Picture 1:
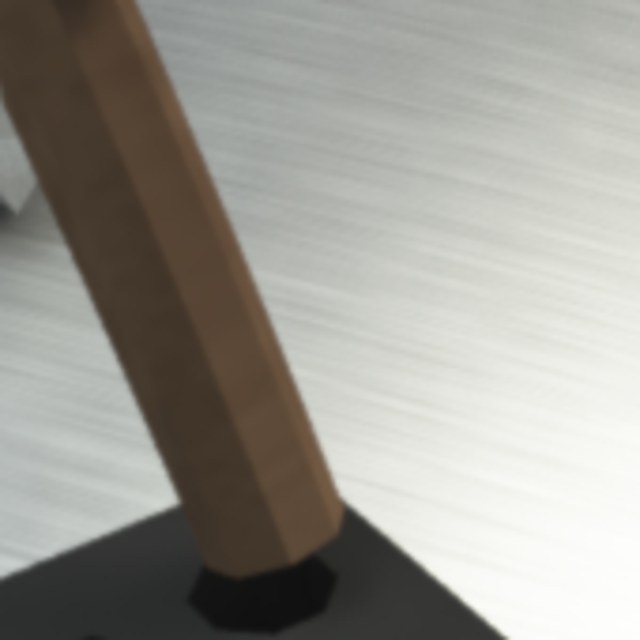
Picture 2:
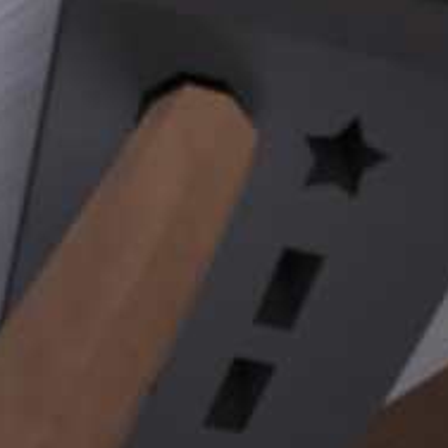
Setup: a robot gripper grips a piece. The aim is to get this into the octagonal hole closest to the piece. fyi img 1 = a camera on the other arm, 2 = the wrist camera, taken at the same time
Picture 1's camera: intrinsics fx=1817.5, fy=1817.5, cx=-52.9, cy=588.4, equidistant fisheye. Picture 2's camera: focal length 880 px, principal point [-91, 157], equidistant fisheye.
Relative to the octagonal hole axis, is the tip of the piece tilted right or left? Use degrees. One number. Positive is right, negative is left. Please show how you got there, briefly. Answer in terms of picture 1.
Tip at [276, 537]
50 mm back along its center line: [128, 186]
If it were straight, that would be at [229, 186]
The difference has a component of 102.1 px left
At about 8.46 px/mm, that's 102.1 / 8.46 = 12.1 mm
Its tail end leans asin(12.1 / 50) = 14° that way, so its tip points right
=> +14

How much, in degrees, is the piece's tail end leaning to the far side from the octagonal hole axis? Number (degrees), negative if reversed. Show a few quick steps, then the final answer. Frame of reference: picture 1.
If it were straight, the piece would be seen about 55° from end-on
It's seen about 66° from end-on
Its tail end leans 66 - 55 = 11° to the far side, so its tip points to the near side
=> +11

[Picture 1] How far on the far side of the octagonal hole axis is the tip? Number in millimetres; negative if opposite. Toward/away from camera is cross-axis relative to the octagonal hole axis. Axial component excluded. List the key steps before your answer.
Picture 1: tip at [276, 537], octagonal hole at [262, 588]
Picture 2: tip at [201, 137], octagonal hole at [190, 124]
Let g be the gap along the axis, d the offset away from picture 1's camera, and s the offset to the right in picture 1
s ≈ 2.5 mm
In picture 1 it looks 6.3 mm out along the axis: 0.8 g + 0.6 d = 6.3
In picture 2 it looks 2.2 mm out along the axis: 0.48 g - 0.6 d - 0.65 s = 2.2
Solving: g = 7.9 mm, d = 0.0 mm
=> 0.0
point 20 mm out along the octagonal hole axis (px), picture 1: [246, 462]
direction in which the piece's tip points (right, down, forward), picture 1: [0.41, 0.84, 0.36]
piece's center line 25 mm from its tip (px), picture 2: [152, 229]
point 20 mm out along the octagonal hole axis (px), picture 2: [192, 186]
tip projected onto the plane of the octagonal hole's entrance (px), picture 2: [200, 114]
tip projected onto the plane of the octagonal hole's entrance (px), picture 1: [281, 586]

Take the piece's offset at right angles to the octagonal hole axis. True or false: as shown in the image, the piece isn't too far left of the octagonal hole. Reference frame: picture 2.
True

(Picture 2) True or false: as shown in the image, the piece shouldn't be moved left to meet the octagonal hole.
False

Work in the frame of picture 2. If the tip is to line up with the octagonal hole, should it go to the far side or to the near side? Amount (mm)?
far side, 1.8 mm

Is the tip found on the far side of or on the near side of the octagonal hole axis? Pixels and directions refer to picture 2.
near side
